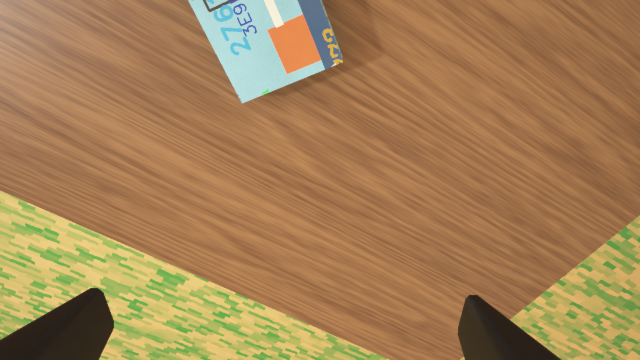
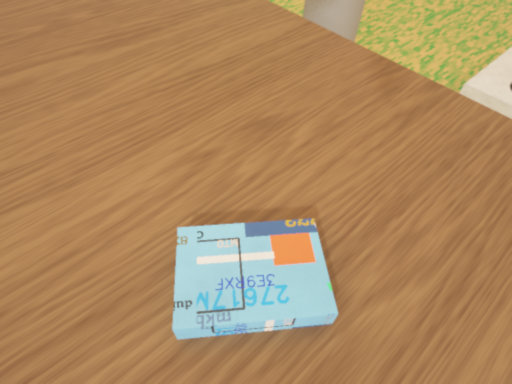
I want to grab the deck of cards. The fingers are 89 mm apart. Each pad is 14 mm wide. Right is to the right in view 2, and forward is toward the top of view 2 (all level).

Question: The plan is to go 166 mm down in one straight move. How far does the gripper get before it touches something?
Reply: About 157 mm
